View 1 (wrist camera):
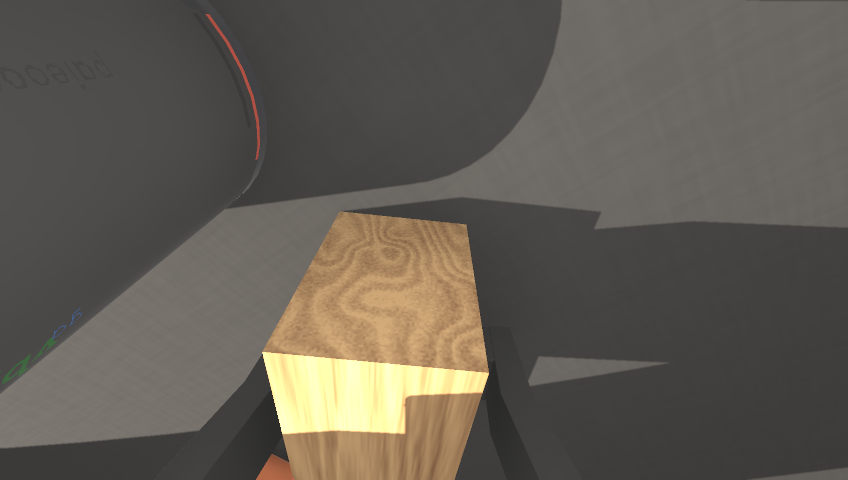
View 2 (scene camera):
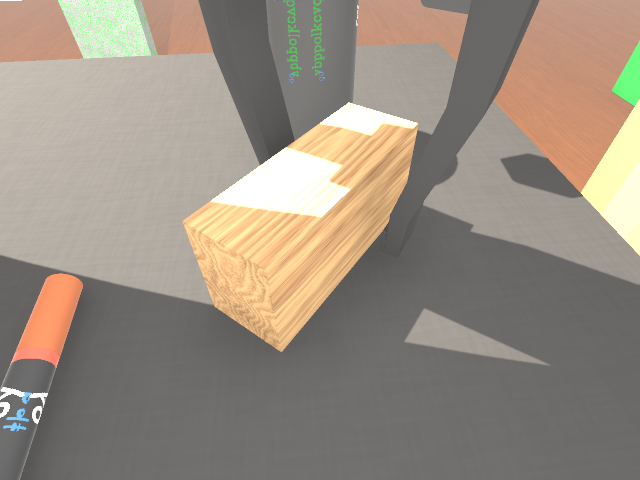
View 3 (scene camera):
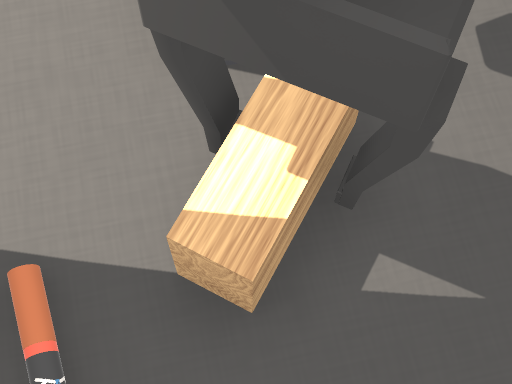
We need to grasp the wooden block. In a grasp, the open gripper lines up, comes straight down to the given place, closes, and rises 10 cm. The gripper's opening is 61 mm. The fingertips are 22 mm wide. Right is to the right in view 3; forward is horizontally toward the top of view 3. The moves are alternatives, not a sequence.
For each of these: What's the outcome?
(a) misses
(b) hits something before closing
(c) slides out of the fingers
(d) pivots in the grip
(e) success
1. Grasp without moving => e
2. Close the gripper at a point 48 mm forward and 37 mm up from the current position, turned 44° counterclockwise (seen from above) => c
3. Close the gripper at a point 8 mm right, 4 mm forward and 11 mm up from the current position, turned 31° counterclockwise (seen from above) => b
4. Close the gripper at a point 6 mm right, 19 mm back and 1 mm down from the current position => b
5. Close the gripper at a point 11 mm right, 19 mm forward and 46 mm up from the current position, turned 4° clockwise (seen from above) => a
